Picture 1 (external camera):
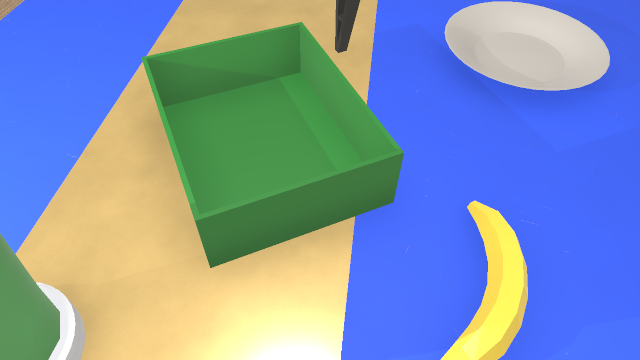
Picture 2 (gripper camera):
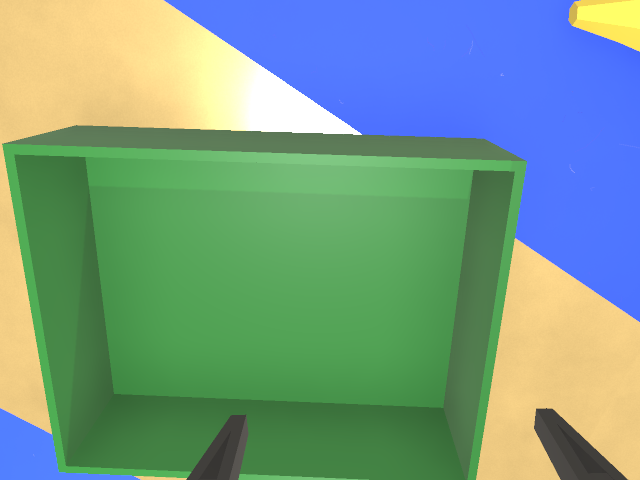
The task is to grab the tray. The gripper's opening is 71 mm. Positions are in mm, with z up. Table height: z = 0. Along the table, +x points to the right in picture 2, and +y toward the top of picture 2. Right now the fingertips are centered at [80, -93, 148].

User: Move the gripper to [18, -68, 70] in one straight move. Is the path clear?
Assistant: Yes.

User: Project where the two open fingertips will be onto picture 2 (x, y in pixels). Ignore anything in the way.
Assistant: [116, 230] and [301, 223]
